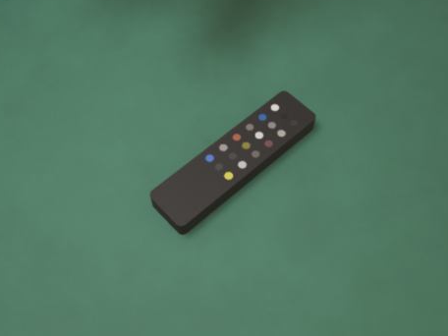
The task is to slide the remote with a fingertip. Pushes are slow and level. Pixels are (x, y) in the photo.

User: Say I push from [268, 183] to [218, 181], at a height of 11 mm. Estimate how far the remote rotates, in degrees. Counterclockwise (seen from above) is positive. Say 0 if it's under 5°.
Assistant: -15
